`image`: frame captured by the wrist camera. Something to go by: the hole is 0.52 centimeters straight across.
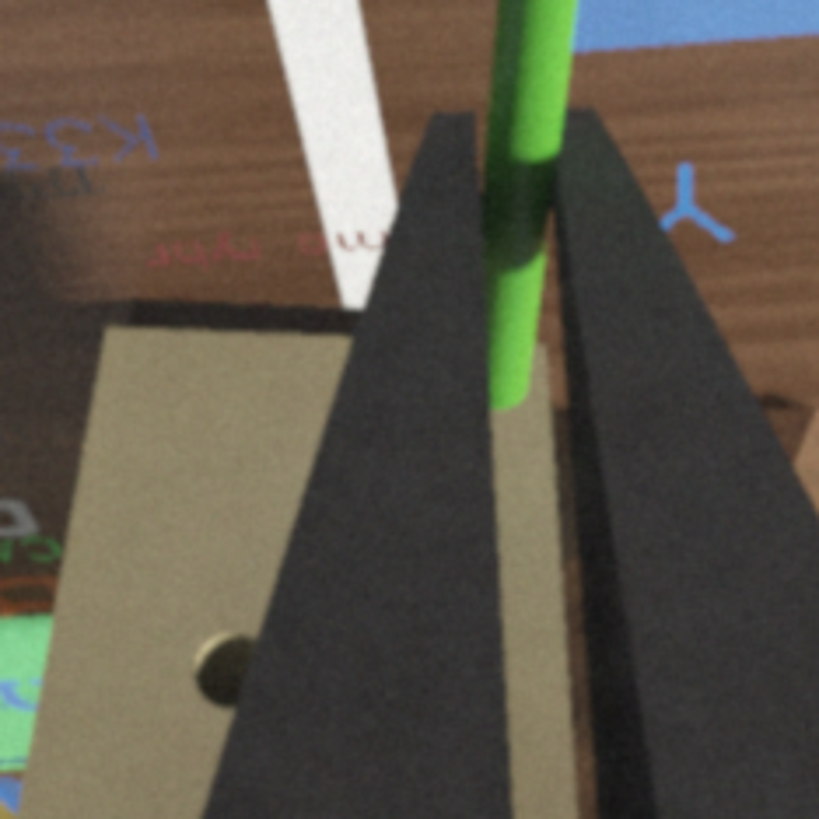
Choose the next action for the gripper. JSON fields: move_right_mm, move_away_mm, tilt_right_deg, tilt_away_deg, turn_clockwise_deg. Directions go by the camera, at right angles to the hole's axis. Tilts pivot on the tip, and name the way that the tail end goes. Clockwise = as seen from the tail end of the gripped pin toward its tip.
{"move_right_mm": -17.0, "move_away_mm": -20.2, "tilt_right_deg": 2, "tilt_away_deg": -4, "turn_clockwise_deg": 0}
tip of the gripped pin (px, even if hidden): (495, 386)
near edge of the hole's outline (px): (226, 708)
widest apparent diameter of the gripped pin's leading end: 50 px
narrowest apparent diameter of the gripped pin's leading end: 41 px
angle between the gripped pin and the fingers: 90 degrees
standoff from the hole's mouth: 6.3 mm
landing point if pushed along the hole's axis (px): (487, 431)
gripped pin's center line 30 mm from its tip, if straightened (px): (545, 118)
